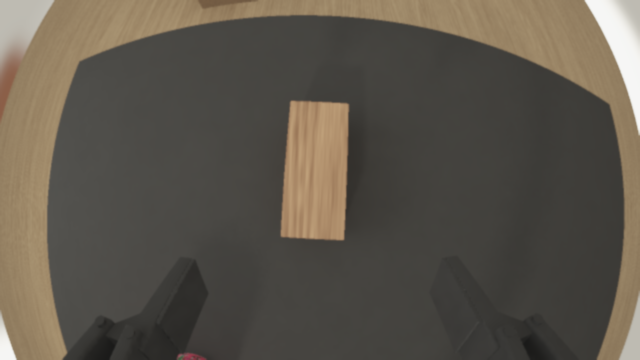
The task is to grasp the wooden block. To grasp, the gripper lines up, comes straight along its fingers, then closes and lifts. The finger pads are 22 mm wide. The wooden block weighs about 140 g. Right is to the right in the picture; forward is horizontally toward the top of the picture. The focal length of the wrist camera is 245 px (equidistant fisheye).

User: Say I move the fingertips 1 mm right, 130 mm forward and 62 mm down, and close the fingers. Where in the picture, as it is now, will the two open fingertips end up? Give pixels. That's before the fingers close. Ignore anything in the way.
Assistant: [253, 79] and [387, 79]

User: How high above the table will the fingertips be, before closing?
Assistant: 68 mm

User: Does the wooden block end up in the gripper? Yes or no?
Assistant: No
